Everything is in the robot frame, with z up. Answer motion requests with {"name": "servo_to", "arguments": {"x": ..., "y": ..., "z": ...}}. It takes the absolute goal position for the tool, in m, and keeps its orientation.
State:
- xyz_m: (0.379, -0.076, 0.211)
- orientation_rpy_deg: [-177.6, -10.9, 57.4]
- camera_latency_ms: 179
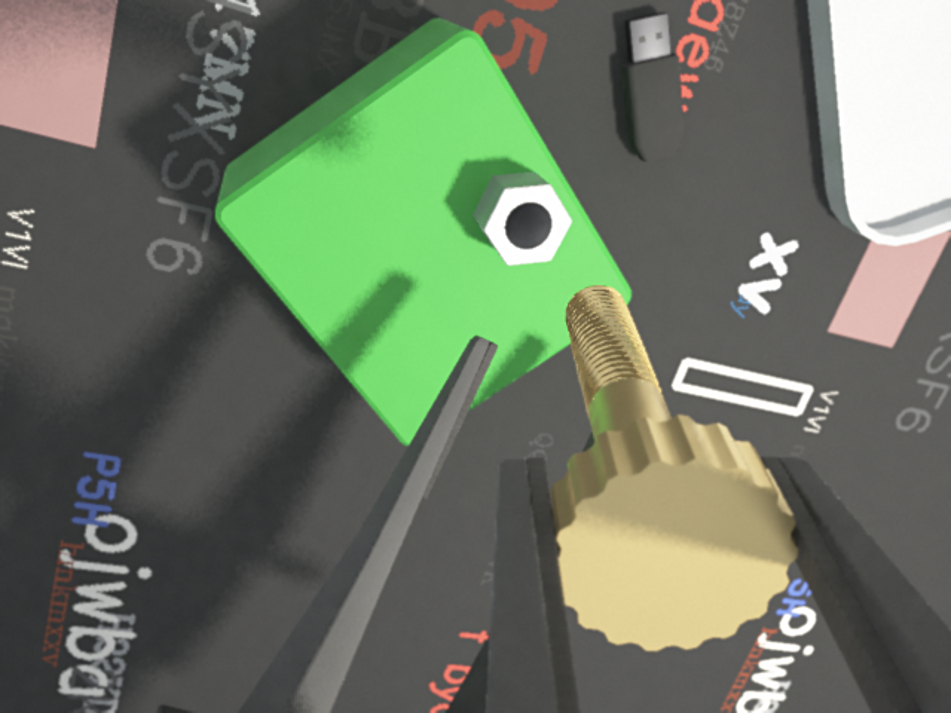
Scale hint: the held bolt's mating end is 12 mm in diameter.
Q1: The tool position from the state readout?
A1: (0.379, -0.076, 0.211)

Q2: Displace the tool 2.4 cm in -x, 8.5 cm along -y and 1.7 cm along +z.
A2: {"name": "servo_to", "arguments": {"x": 0.355, "y": -0.161, "z": 0.228}}
